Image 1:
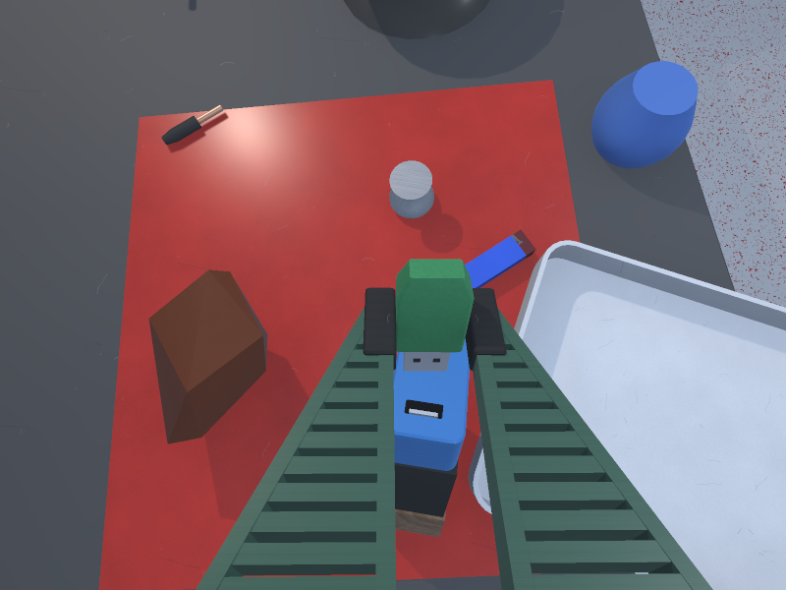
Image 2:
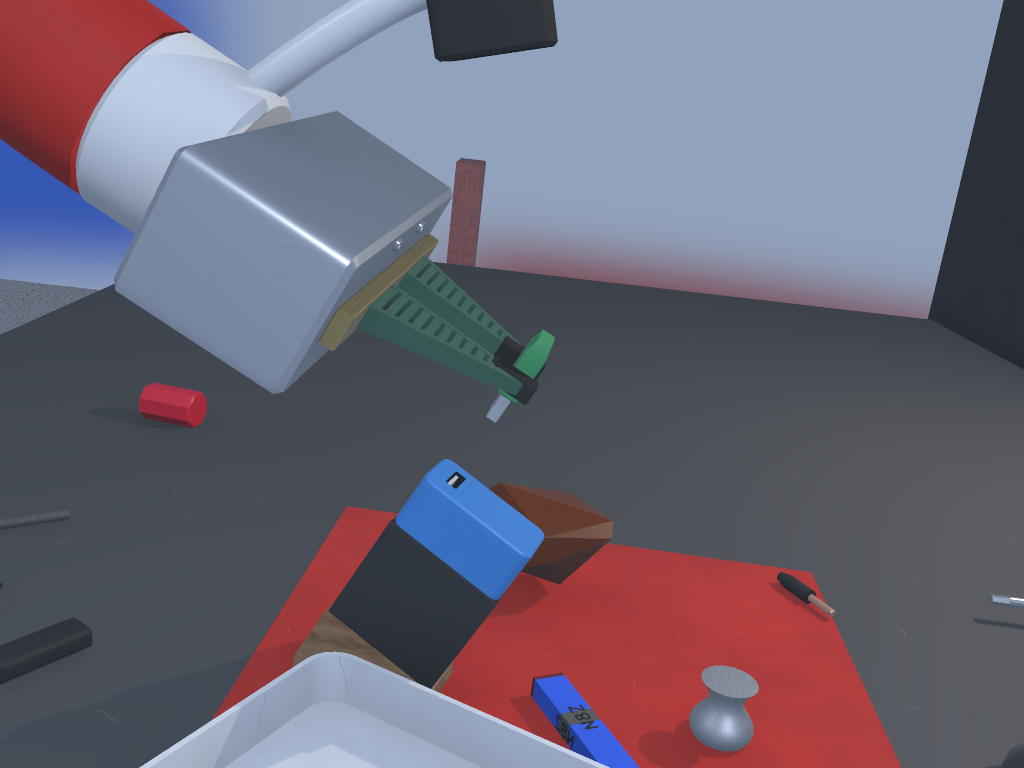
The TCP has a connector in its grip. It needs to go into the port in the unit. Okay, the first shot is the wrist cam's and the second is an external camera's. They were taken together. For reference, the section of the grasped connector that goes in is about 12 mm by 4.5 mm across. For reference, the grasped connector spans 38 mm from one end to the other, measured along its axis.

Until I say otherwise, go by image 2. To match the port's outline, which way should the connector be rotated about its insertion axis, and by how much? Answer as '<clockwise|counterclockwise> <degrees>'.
clockwise 10
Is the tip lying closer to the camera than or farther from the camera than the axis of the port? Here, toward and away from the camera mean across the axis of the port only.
Farther
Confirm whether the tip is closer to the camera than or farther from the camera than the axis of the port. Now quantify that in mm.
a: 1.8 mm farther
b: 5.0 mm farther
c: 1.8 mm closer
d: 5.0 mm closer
a
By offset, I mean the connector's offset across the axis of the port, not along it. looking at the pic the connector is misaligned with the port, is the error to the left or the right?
to the left
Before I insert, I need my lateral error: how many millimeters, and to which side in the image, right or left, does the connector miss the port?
2.9 mm, left
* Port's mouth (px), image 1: (423, 409)
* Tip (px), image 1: (424, 364)
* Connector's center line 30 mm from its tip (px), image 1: (433, 293)
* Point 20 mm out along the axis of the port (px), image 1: (428, 377)
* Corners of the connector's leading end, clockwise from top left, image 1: (403, 357), (445, 357), (446, 371), (403, 371)
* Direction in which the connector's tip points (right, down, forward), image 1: [-0.02, 0.65, 0.76]
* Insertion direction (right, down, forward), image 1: [-0.02, 0.65, 0.76]
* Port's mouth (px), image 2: (456, 480)
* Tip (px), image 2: (493, 414)
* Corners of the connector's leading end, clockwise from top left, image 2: (491, 405), (500, 412), (495, 423), (485, 416)
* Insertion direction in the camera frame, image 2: [-0.54, 0.76, 0.36]
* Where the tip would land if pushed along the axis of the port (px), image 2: (451, 474)
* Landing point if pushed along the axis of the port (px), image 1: (418, 416)
